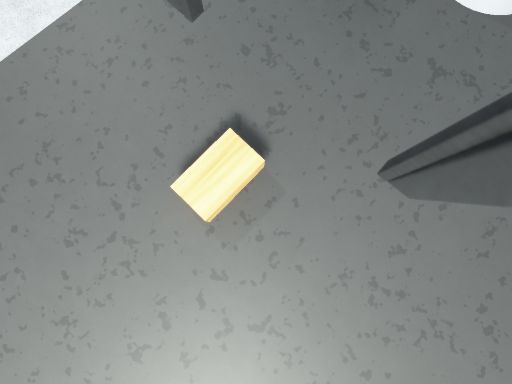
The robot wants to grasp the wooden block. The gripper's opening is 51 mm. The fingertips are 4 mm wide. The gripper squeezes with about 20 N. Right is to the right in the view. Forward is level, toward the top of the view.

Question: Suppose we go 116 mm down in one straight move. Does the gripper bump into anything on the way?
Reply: Yes.
